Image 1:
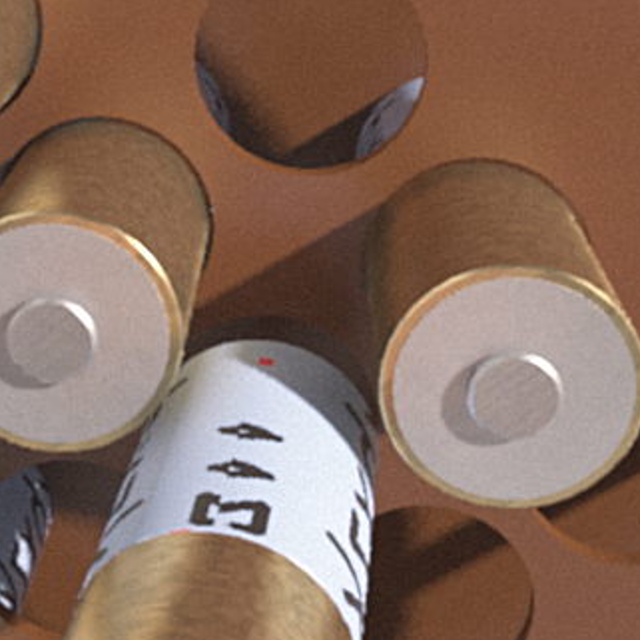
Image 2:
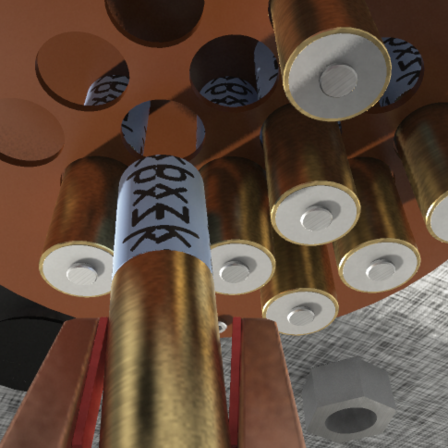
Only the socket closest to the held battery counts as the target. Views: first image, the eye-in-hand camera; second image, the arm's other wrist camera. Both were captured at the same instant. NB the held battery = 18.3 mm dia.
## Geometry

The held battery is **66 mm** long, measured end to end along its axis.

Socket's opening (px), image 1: (266,418)
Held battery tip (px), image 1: (262,443)
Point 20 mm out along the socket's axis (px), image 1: (259,523)
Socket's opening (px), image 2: (163,134)
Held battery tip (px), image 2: (161,187)
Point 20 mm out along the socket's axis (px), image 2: (157,193)
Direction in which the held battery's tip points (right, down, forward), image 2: [-0.14, -0.59, 0.79]
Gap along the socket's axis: 14.0 mm
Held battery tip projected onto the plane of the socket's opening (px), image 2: (165,148)
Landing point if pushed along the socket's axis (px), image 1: (267,376)
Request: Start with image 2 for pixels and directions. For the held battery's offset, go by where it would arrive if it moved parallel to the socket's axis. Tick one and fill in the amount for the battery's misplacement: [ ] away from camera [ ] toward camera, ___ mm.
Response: Away from camera, 3.9 mm
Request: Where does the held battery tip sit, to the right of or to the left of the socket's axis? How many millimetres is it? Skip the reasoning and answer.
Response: 0.8 mm right
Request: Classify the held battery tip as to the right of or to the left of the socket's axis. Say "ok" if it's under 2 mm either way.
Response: ok
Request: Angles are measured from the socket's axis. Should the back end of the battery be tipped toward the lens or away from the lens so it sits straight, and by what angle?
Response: Away from the lens, 4°
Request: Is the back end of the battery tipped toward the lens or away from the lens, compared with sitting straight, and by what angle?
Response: Toward the lens, 4°
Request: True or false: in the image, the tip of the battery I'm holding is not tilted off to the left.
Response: False
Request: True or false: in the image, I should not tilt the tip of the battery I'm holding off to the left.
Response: True
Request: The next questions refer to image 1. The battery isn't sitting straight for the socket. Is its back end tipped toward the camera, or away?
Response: Away
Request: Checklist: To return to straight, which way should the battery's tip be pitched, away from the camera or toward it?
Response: The tip should be pitched 4° away from the camera.
